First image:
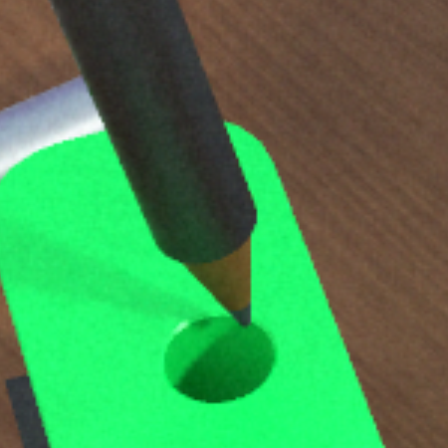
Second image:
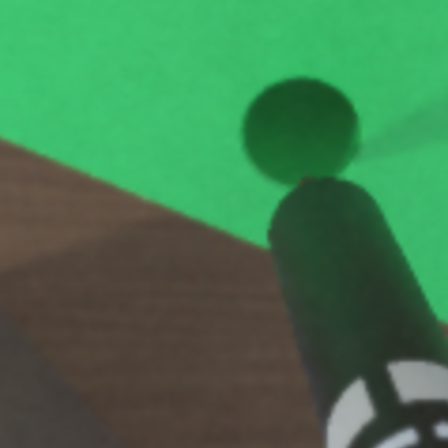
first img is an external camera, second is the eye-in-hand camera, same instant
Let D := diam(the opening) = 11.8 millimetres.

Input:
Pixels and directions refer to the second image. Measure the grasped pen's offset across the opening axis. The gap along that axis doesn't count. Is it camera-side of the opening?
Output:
No.
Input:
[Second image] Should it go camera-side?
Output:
Yes.
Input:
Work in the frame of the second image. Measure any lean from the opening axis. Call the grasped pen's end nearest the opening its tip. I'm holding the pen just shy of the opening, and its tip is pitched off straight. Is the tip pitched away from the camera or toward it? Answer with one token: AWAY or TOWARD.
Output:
AWAY
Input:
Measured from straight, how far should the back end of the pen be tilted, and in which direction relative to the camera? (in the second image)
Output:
5°, away from the camera
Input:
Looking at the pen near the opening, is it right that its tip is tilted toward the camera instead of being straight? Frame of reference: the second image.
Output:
No
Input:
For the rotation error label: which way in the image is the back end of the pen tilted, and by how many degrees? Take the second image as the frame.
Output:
Right, 6°
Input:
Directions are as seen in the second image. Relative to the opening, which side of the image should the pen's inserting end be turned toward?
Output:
Right
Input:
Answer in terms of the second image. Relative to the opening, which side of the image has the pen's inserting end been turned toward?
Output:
Left
